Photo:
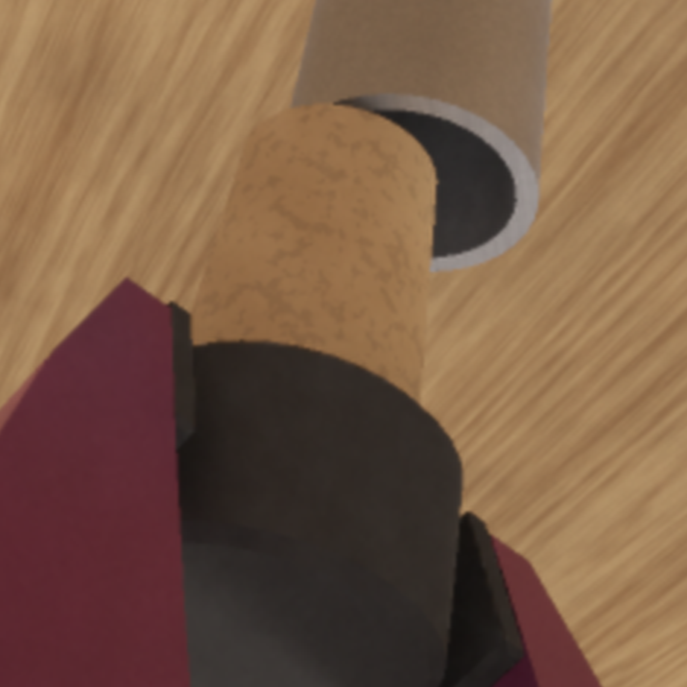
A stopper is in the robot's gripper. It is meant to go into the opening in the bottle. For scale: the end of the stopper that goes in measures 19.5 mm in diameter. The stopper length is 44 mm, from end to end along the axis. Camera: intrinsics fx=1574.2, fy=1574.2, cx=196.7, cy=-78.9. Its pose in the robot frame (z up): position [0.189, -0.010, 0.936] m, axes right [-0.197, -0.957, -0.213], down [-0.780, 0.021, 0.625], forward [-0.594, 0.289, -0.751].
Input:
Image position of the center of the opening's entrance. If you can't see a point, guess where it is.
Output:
(405, 186)
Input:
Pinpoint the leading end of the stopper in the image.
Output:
(338, 173)
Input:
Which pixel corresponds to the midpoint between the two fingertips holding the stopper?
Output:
(278, 466)
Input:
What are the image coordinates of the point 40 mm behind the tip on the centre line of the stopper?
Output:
(256, 592)
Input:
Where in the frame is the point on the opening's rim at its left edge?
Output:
(298, 166)
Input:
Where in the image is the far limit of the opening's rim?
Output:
(392, 255)
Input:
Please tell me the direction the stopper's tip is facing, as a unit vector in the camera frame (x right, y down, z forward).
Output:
[0.21, -0.63, 0.75]
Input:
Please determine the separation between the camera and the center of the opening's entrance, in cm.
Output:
14.6 cm
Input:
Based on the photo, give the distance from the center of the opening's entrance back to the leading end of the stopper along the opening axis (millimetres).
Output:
1.0 mm
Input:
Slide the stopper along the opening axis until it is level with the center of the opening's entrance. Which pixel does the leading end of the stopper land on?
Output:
(339, 165)
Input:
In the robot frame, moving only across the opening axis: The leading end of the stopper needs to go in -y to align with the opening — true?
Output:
Yes
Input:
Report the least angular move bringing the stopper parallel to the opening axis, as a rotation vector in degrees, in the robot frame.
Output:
[0, 0, 0]
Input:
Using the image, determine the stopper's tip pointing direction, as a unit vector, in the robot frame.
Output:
[0.00, 0.00, -1.00]
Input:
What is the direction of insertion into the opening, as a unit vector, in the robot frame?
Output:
[0.00, 0.00, -1.00]
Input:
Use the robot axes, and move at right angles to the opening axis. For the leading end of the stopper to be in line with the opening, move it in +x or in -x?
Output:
-x
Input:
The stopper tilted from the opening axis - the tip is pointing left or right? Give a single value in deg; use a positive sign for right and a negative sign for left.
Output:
0.0
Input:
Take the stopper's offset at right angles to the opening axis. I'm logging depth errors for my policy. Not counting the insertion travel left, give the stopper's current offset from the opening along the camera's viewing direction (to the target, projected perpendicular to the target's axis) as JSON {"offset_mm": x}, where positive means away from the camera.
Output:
{"offset_mm": -1.2}
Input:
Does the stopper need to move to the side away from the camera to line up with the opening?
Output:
Yes
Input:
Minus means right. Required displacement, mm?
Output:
-6.2 mm
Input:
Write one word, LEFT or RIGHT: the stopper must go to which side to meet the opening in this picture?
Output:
RIGHT
